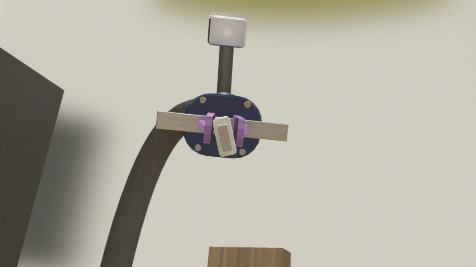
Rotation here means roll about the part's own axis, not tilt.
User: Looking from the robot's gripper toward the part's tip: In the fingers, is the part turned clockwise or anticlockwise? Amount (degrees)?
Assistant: 18° clockwise

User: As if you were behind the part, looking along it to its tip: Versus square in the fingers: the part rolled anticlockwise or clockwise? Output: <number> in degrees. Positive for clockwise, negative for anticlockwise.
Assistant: 18
